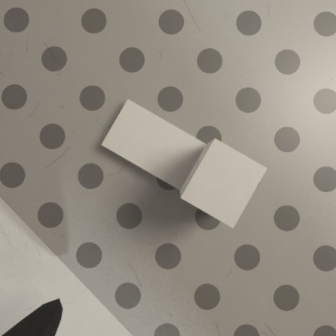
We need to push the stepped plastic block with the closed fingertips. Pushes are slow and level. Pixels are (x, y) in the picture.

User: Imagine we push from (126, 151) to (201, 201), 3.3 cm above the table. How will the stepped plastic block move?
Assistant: It slides, and turns counterclockwise by about 20° (seen from above).

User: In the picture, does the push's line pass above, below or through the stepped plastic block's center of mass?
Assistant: Below it

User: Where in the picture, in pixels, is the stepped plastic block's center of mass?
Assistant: (200, 170)

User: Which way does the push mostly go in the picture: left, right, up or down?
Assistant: right
